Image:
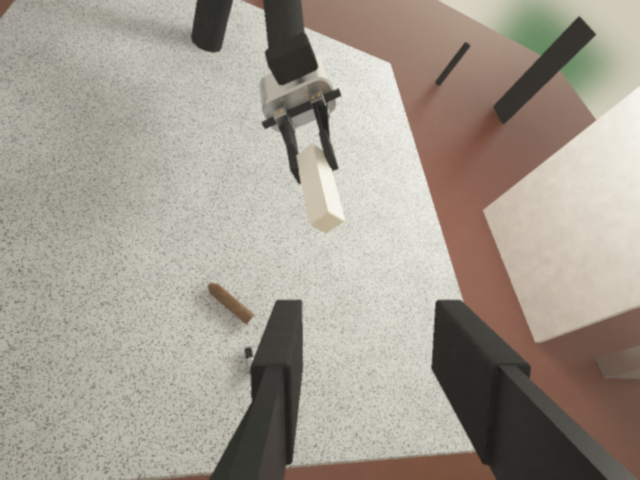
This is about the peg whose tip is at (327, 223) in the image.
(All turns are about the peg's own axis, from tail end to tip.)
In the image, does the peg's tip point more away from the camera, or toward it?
toward
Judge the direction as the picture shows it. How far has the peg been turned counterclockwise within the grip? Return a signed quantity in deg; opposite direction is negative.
+22.2
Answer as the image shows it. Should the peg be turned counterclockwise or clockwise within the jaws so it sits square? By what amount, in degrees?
22.2 degrees clockwise
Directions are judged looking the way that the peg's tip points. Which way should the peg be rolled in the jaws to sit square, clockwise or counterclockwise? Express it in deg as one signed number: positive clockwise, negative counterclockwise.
-22.2
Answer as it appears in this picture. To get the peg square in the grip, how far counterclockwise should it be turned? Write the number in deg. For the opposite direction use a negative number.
-22.2
